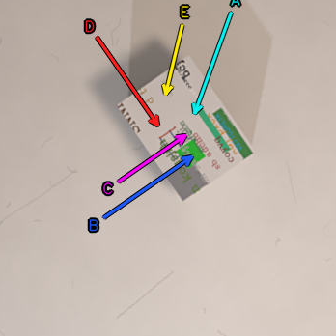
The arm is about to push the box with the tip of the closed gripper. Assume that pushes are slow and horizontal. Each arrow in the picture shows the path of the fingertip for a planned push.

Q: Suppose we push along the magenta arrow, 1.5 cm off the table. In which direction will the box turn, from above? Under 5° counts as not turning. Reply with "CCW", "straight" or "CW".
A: straight
